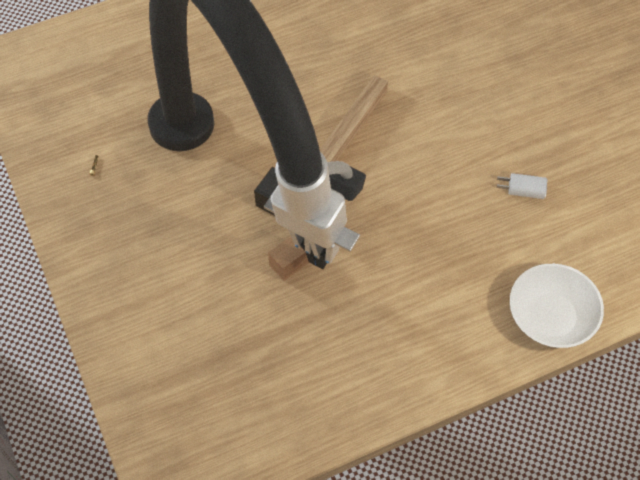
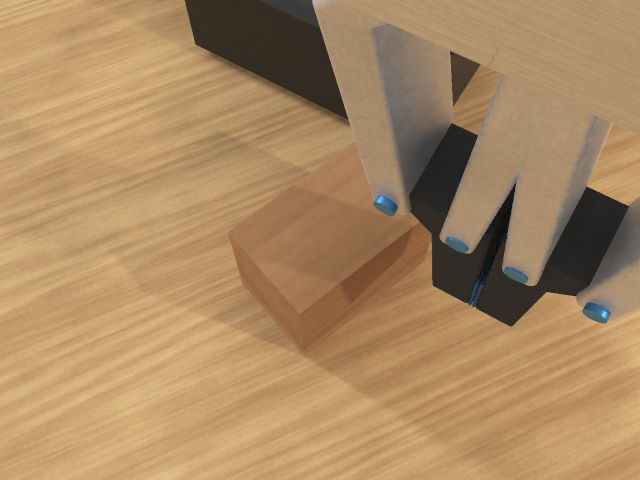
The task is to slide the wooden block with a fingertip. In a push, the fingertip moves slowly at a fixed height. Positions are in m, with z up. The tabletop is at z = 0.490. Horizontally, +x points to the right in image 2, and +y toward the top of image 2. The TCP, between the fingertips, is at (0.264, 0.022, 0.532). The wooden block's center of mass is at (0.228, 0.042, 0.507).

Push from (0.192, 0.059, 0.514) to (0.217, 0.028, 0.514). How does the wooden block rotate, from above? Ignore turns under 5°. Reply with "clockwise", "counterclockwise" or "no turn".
counterclockwise
